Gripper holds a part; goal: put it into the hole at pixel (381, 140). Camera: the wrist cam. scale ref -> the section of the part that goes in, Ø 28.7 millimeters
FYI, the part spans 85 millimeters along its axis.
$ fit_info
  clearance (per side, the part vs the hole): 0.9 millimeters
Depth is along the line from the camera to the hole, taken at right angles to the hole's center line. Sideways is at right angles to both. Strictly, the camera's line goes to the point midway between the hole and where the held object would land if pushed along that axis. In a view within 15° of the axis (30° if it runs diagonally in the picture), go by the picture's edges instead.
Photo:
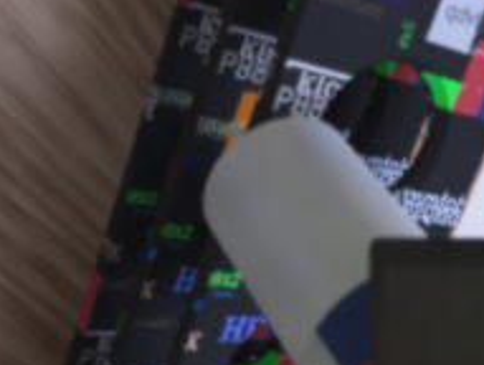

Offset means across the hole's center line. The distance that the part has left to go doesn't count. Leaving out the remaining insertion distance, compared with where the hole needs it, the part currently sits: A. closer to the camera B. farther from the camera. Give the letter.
A
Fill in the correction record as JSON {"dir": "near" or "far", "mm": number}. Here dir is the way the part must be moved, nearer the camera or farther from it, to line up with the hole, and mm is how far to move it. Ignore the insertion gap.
{"dir": "far", "mm": 18}
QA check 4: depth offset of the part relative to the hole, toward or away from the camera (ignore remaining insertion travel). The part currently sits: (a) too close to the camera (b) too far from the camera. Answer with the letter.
a
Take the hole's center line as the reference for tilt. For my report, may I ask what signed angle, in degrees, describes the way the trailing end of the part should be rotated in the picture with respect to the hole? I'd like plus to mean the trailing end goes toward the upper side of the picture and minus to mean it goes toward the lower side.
+11°
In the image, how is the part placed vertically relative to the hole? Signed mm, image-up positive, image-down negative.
-18 mm
